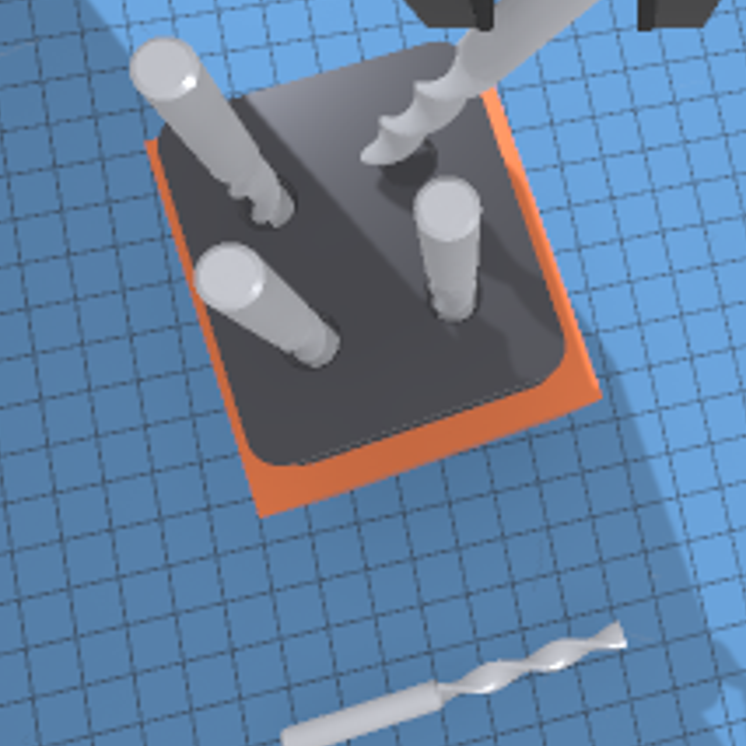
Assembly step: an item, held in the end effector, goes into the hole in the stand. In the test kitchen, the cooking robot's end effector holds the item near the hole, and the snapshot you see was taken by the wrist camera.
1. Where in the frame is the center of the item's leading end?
(379, 150)
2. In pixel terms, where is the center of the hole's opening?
(408, 159)
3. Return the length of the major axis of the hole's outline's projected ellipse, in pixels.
54
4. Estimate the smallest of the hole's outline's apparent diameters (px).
51
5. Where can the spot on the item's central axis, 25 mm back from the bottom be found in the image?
(431, 104)
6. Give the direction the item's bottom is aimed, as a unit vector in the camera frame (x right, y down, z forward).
[-0.45, 0.15, 0.88]
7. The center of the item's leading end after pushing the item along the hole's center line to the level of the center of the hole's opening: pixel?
(381, 157)
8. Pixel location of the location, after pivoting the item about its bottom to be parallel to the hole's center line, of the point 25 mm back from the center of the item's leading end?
(365, 99)
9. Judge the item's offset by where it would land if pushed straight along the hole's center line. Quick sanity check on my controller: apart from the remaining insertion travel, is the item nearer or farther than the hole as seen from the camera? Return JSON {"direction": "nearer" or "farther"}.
{"direction": "farther"}
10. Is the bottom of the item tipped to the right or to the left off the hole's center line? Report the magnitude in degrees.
18.8 deg left
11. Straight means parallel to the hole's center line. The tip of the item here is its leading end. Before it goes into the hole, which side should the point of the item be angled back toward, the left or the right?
It should be angled back toward the right.
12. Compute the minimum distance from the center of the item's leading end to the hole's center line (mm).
4.0
